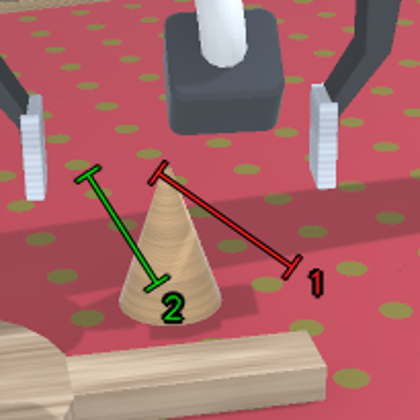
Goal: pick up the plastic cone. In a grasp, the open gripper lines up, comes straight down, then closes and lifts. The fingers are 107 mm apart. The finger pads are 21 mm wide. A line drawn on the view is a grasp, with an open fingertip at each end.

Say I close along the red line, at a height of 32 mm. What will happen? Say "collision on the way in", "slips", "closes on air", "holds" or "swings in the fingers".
closes on air
